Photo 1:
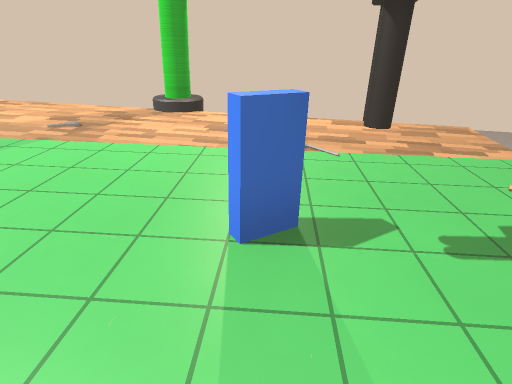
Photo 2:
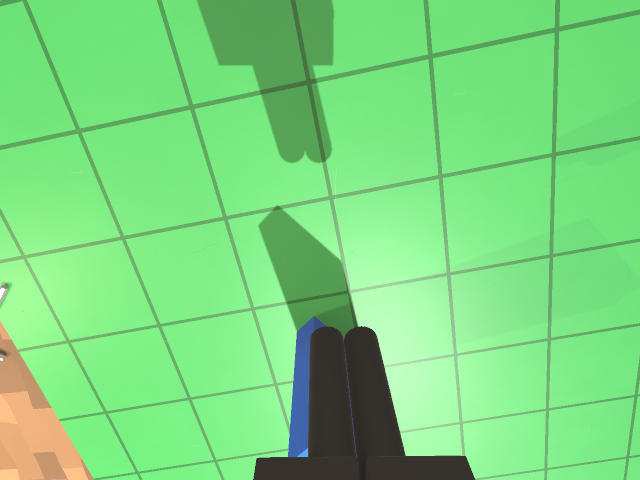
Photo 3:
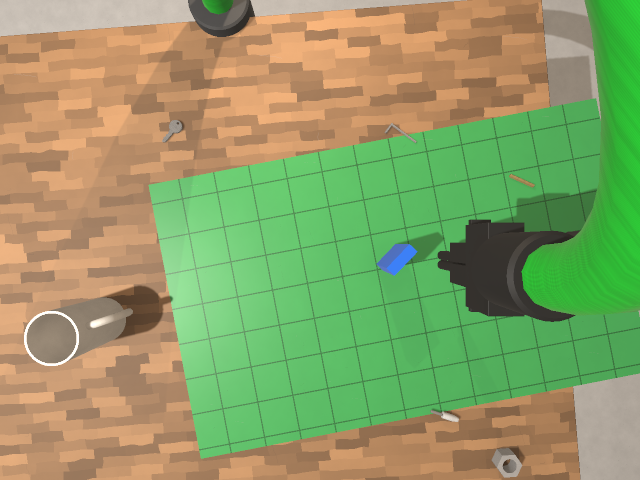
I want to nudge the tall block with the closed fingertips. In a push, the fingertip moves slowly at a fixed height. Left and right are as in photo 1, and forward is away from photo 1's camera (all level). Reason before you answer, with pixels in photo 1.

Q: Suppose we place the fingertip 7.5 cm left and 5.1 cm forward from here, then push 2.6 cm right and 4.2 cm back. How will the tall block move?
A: Center of mass: (266, 167)
Path: (232, 104) to (276, 118)
The push is 7.1 cm up, and the edge of the base is 0.7 cm past the center of mass.
Tipping takes table friction over about 0.1, and most tables have more.
Answer: It starts to tip over.
